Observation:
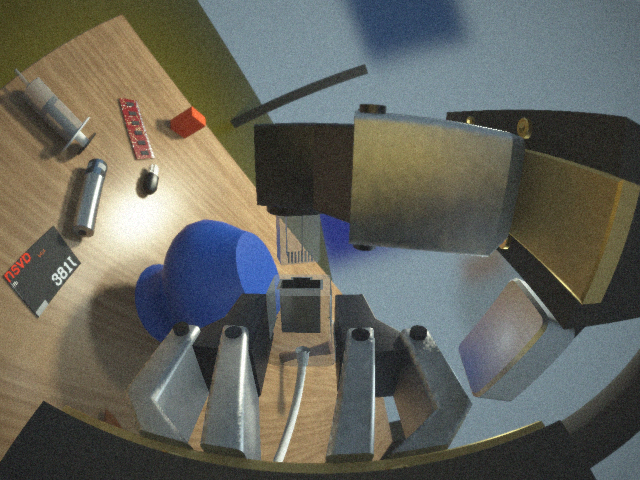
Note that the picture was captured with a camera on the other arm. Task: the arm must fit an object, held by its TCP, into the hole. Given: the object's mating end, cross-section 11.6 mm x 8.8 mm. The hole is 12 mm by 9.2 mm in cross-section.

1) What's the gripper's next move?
Swing the object's rear end 4° away from the camera, pivoting on its tip. Turn it 18° clockwise, as seen from its rear end. Shift the object 1 mm right and 2 mm toward the camera. Then guide it straight in.

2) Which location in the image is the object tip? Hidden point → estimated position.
(297,260)

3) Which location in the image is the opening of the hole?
(300,284)

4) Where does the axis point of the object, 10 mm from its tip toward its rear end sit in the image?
(297,228)

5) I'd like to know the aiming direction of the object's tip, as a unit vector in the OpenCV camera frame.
[-0.01, 0.96, 0.29]

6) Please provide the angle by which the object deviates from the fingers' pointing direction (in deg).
91°

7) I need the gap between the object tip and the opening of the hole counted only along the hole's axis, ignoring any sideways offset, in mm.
7 mm

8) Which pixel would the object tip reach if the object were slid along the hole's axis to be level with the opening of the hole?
(298,281)

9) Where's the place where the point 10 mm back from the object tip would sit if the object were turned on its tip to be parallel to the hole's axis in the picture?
(297,227)

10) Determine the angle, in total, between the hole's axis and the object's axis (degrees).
4°
